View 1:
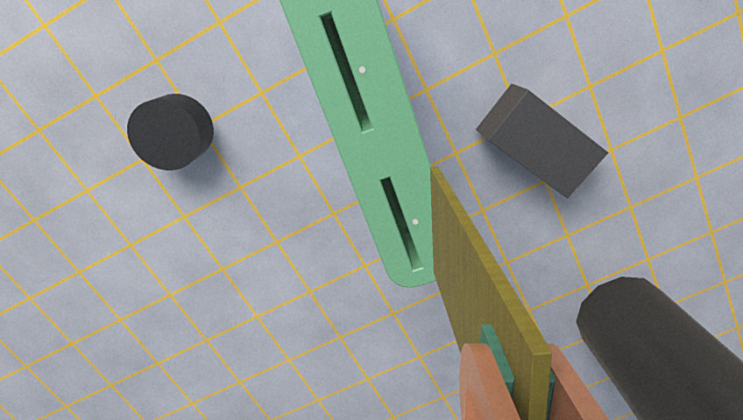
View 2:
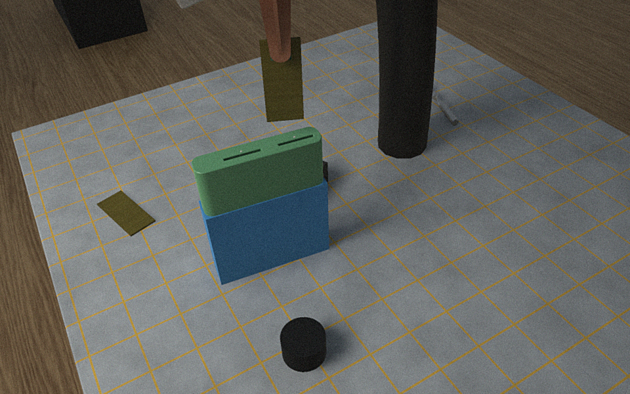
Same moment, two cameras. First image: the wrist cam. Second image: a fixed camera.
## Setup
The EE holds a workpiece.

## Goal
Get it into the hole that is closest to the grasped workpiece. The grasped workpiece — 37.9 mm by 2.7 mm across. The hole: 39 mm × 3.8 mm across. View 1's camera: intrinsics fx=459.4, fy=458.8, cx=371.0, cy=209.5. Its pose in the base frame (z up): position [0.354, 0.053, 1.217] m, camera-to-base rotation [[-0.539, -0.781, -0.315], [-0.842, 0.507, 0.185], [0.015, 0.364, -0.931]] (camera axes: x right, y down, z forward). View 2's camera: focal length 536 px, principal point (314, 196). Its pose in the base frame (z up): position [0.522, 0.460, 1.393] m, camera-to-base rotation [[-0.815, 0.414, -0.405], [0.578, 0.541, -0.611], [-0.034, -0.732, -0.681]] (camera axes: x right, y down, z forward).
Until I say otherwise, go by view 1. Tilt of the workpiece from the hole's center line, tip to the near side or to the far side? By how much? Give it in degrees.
1° to the near side
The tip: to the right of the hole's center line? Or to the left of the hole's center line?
right
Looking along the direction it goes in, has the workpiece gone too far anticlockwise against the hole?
No
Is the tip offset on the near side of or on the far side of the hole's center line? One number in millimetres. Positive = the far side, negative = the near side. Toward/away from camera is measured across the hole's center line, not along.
-6.6
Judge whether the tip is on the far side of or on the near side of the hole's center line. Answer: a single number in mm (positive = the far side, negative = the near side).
-6.6
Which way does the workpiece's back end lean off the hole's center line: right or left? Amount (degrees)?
1° right
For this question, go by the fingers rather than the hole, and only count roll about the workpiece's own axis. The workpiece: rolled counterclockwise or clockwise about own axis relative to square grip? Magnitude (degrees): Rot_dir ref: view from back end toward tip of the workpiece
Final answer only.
4° counterclockwise
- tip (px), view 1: (435, 221)
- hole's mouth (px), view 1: (402, 226)
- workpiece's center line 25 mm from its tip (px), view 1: (451, 257)
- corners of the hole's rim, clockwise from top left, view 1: (380, 180), (390, 177), (422, 267), (413, 270)
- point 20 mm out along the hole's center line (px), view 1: (406, 249)
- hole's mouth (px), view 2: (296, 139)
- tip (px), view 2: (285, 120)
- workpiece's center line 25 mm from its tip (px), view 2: (283, 98)
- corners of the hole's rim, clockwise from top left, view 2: (277, 143), (312, 134), (314, 136), (278, 145)
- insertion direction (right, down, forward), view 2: [0.03, 0.73, 0.68]
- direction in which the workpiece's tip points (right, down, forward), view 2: [0.02, 0.75, 0.66]
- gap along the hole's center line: 18.9 mm
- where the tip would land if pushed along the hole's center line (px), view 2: (286, 135)
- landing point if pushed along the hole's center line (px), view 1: (428, 201)
